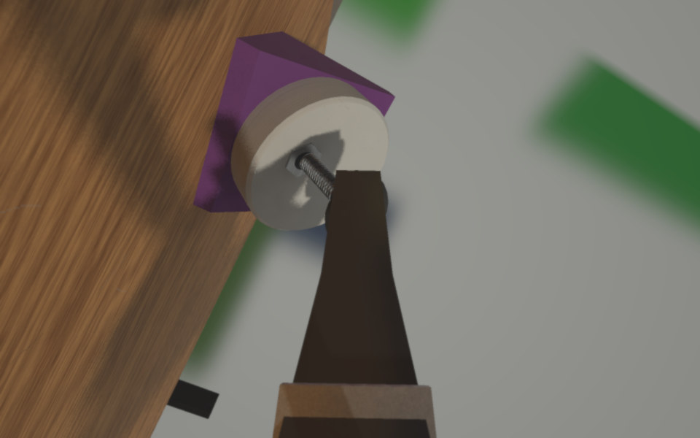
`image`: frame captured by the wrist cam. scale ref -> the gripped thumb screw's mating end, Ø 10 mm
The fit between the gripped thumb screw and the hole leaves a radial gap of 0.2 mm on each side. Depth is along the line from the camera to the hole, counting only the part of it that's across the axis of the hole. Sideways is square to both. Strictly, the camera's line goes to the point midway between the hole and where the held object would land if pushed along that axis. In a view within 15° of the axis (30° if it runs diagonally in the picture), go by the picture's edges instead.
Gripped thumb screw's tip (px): (308, 161)
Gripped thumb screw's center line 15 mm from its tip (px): (324, 179)
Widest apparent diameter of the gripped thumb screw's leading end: 20 px
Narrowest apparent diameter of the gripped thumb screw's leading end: 14 px
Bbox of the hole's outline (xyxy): [294, 152, 313, 169]
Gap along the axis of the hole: 1.5 mm
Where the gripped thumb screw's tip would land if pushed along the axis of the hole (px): (306, 159)
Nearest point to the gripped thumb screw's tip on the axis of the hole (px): (305, 162)
